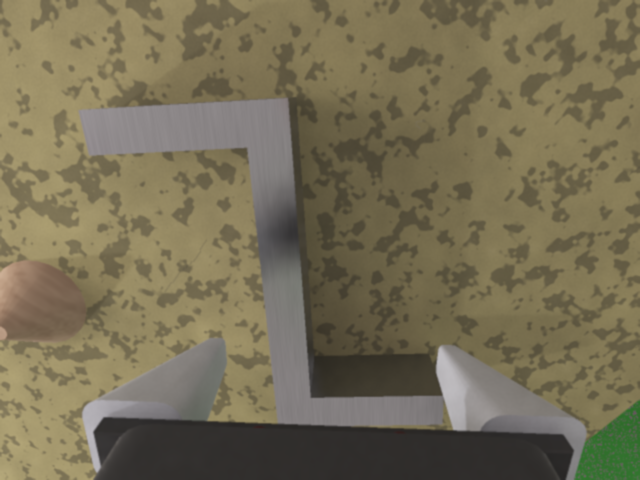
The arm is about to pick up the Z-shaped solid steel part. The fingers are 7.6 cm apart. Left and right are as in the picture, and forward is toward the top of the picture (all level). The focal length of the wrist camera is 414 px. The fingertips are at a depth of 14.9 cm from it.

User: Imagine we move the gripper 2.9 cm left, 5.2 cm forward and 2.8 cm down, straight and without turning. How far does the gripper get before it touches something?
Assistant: All the way

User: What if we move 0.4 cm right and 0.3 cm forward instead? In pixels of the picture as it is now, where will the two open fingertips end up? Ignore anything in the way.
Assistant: (237, 345) and (450, 351)

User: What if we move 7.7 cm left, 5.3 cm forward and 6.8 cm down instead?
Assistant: (95, 172) and (252, 175)

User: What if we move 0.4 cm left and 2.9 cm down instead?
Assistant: (234, 311) and (411, 316)

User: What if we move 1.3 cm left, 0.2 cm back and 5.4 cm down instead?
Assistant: (228, 290) and (384, 294)
